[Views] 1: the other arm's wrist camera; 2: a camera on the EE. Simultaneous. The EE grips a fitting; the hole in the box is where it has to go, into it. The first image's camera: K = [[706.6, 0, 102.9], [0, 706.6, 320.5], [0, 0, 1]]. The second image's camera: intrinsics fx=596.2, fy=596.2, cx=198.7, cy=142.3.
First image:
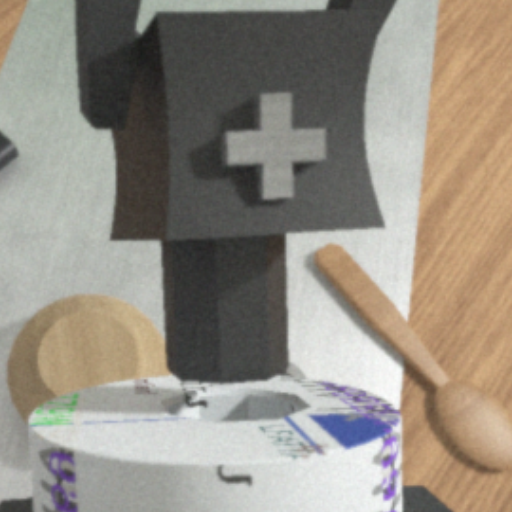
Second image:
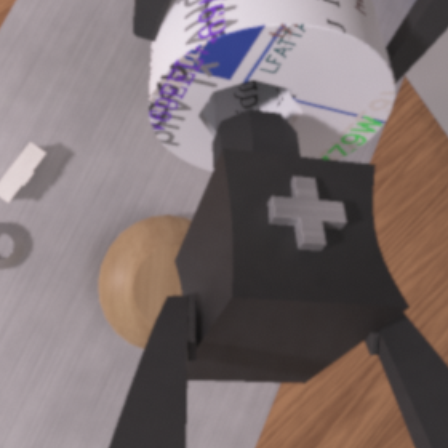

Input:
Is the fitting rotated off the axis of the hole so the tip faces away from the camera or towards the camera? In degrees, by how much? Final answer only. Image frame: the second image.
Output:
away, 1 deg
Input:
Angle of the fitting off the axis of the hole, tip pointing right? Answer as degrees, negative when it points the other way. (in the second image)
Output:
0
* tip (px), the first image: (226, 372)
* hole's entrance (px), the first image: (233, 403)
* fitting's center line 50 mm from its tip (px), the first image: (216, 72)
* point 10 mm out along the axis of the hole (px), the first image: (231, 346)
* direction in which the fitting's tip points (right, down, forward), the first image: [0.05, 0.99, 0.12]
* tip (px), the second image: (253, 134)
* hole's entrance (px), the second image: (250, 114)
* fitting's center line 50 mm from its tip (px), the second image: (274, 337)
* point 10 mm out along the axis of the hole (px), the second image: (253, 147)
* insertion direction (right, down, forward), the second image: [-0.02, -0.82, 0.57]
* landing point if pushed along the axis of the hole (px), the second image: (252, 116)
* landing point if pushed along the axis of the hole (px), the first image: (227, 402)
